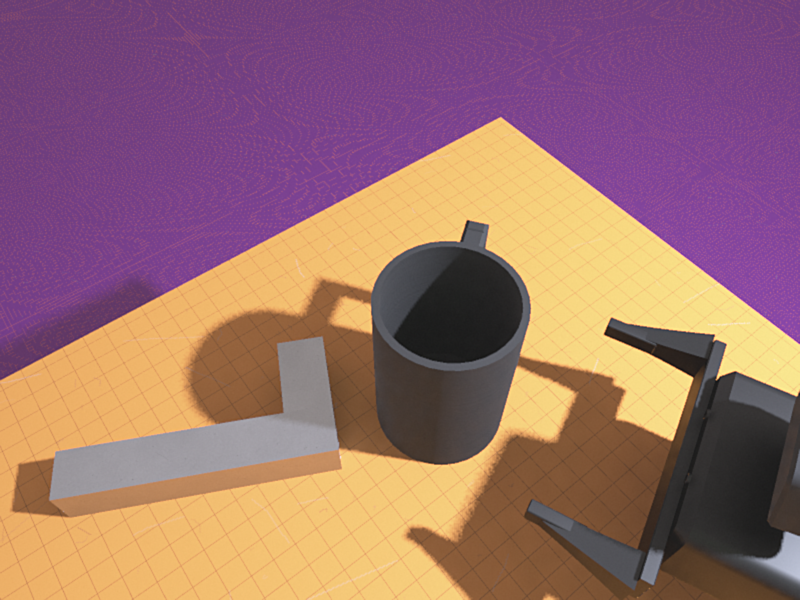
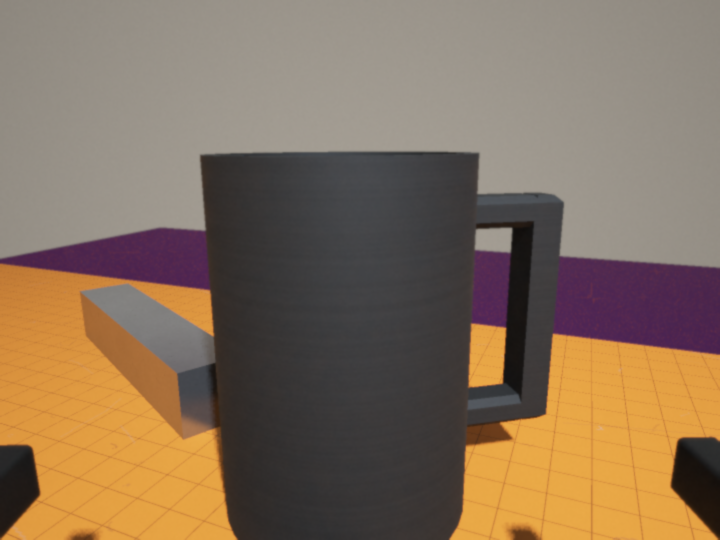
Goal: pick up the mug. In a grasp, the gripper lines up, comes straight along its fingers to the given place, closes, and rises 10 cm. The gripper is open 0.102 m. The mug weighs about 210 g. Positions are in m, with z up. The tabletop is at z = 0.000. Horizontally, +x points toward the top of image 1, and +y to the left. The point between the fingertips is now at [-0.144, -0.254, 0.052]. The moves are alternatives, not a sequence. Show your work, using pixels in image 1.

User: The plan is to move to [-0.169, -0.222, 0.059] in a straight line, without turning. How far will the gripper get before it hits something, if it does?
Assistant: Path of the gripper's tip: [570, 408] to [511, 452]
Height above the table: 0.052 m to 0.059 m
Nothing is in the way.
Answer: All the way

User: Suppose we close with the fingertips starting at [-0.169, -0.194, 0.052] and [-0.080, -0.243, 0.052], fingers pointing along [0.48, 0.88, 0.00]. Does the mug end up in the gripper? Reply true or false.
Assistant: Open fingertips: [446, 458] and [530, 299]
Their height above the table: 0.052 m
Way in: clear.
The fingers overlap it by 0.011 m from their tips.
They meet a corner or a slope.
That's too steep for friction to hold.
Answer: false
